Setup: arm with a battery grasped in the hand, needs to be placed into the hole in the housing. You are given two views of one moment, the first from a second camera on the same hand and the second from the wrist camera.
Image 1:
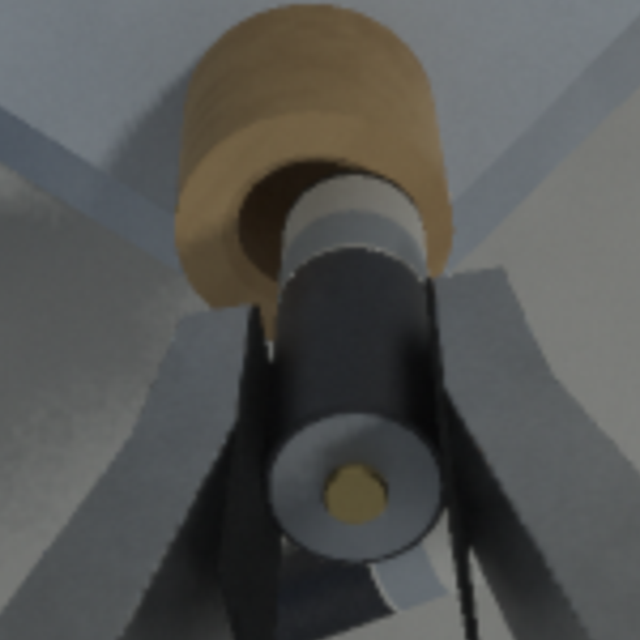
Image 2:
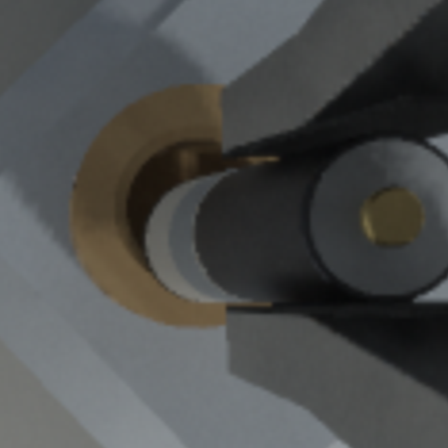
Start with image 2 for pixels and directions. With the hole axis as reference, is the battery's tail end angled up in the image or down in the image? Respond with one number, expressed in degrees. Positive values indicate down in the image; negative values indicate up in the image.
-1

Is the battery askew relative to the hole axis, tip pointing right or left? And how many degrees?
Left, 11°

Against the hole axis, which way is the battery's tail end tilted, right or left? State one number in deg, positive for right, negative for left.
11

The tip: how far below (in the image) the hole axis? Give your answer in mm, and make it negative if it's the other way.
4

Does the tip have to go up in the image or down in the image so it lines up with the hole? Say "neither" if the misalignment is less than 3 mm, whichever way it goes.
Up
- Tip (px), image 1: (354, 234)
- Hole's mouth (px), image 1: (314, 235)
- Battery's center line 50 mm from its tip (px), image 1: (355, 489)
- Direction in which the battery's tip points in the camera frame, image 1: [-0.02, -0.47, 0.88]
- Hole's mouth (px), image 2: (197, 206)
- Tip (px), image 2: (202, 240)
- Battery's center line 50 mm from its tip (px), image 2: (388, 217)
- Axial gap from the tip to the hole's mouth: 1 mm
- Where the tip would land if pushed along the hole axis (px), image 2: (201, 241)
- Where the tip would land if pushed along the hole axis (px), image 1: (353, 226)

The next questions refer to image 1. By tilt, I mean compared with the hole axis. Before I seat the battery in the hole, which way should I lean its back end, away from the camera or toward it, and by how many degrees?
Away from the camera, by 11 degrees.

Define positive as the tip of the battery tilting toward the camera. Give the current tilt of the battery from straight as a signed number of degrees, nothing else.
-11

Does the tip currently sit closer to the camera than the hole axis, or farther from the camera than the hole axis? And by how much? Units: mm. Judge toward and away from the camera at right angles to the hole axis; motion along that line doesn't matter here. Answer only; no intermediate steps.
Closer, 1 mm
